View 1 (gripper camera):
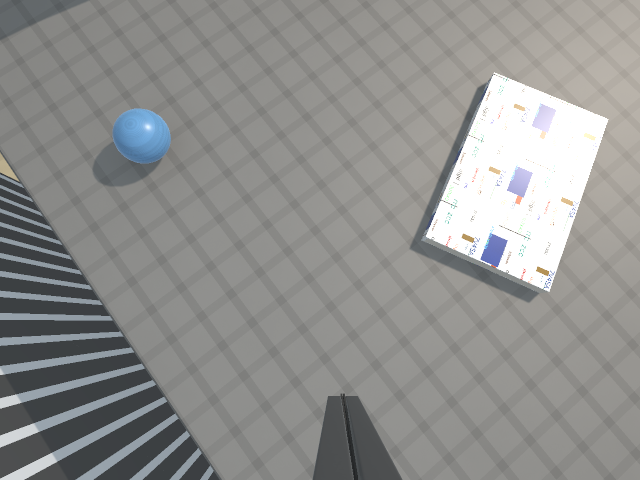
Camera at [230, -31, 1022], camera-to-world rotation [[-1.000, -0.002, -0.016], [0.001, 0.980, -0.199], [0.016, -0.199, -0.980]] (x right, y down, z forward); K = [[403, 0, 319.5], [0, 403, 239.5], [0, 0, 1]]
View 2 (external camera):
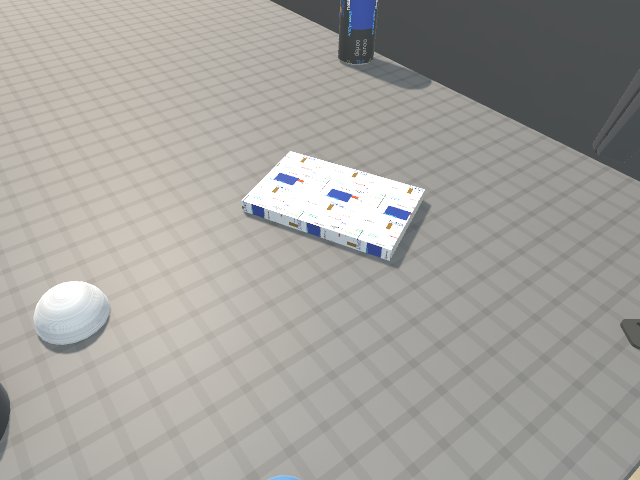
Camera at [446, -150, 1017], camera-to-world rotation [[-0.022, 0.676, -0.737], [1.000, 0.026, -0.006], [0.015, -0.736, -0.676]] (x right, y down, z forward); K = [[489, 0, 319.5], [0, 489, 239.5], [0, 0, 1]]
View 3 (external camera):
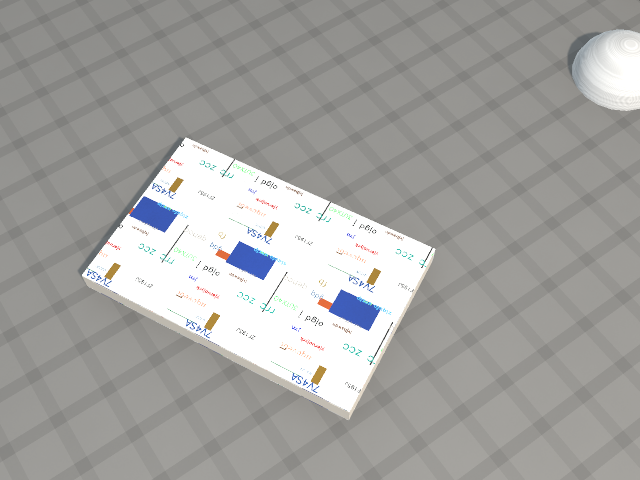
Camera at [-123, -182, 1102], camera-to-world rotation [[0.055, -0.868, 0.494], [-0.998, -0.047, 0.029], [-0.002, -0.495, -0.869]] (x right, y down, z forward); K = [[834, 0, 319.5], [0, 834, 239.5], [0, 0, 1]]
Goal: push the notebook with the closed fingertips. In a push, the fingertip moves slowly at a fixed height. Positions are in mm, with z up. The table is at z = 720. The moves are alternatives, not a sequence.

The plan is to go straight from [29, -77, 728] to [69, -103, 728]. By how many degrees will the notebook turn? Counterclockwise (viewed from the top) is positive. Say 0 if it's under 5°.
-14

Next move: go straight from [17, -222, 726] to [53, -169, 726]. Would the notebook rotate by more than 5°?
No

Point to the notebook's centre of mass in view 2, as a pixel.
[334, 200]

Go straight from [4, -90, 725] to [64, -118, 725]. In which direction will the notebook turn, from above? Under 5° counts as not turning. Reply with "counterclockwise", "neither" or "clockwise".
clockwise

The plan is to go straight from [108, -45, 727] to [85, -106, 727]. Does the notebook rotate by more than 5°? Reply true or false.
false

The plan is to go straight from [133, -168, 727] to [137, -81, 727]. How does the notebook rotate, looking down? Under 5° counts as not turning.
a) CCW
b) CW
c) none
a

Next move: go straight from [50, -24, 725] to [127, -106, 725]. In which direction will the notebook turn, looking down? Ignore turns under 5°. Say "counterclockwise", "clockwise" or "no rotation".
clockwise

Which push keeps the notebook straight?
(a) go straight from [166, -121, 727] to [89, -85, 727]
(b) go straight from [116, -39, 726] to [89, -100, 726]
(b)

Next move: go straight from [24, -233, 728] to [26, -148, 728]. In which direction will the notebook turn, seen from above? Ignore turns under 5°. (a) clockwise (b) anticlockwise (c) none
a

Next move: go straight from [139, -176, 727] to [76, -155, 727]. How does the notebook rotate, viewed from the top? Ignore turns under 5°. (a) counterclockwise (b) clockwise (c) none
b

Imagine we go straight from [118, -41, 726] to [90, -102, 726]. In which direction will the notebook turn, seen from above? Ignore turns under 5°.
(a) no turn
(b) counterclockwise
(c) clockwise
a

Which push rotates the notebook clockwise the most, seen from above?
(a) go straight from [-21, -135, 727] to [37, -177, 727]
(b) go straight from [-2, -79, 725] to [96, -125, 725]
(b)
